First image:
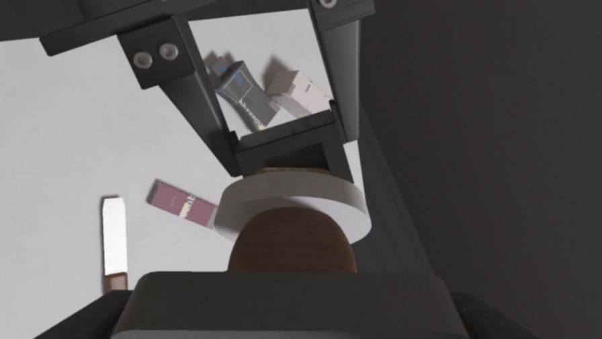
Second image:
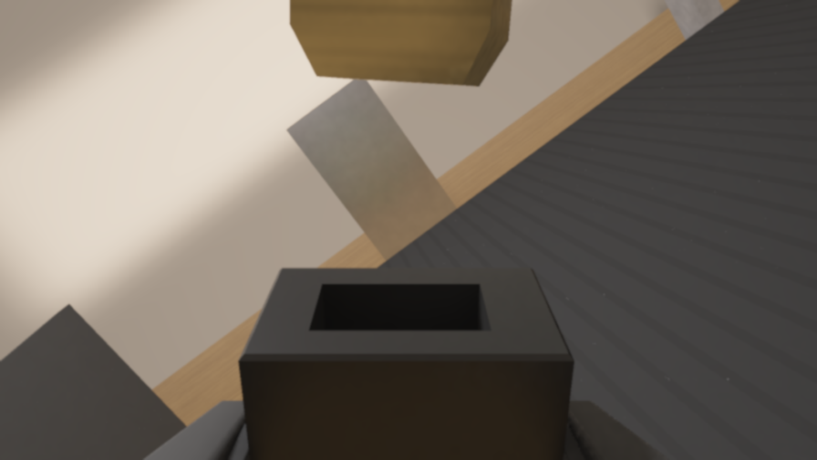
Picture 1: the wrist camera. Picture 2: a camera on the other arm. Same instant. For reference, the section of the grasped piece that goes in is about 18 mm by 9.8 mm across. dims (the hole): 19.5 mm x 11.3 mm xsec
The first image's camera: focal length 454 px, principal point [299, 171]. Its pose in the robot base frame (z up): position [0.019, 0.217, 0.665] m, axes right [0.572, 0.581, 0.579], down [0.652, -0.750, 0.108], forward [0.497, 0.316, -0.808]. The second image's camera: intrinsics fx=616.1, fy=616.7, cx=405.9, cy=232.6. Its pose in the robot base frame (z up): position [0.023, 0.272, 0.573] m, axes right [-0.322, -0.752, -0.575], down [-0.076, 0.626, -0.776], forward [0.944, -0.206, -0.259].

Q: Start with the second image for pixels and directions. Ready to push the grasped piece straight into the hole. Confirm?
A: No. Tilt the grasped piece's back end 3° to the left and 8° nearer to the camera, pivoting on its tip. Roll it 18° anticlockwise, as seen from its back end. Move the grasped piece 0.42 cm further from the camera. Then push it straight in.
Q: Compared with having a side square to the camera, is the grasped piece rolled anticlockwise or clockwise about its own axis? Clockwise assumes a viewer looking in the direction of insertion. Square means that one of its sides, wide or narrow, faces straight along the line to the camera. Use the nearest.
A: Clockwise
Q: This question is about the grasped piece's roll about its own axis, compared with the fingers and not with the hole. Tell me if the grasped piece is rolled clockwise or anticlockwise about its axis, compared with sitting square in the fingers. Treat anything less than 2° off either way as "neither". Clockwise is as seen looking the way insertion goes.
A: neither
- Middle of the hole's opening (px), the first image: [296, 167]
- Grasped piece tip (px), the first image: [293, 180]
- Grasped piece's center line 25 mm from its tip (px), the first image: [292, 234]
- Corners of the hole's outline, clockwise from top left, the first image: [261, 160], [321, 141], [331, 174], [273, 192]
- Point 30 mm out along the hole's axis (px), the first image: [298, 200]
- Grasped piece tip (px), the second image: [399, 81]
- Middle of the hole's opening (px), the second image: [400, 305]
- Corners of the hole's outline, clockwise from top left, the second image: [321, 283], [479, 283], [491, 330], [308, 330]
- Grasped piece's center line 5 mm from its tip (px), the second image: [403, 25]
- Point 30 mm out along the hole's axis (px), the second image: [399, 31]
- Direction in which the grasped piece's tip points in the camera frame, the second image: [-0.06, 0.97, 0.23]
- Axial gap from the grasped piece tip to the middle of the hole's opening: 2.58 cm
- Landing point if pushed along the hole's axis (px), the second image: [400, 324]
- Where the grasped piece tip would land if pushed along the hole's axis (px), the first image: [292, 155]
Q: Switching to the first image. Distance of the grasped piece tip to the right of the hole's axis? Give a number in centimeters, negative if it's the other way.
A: -0.12
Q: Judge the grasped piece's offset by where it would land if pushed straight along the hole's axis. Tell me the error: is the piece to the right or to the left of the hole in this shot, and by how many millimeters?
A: To the left, 1.2 millimeters
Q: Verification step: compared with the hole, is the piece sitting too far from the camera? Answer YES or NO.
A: NO
